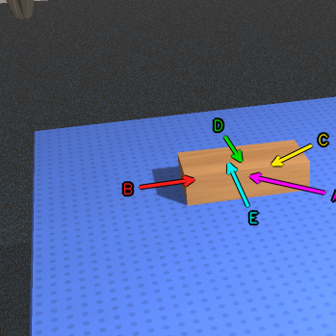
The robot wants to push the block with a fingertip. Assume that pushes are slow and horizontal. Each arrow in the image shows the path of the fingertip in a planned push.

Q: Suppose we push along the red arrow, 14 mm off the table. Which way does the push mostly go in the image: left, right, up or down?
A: right

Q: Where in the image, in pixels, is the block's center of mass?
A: (243, 171)

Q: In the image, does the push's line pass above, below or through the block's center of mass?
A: Through it

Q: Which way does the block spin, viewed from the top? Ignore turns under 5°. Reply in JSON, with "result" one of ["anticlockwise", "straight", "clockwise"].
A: {"result": "straight"}
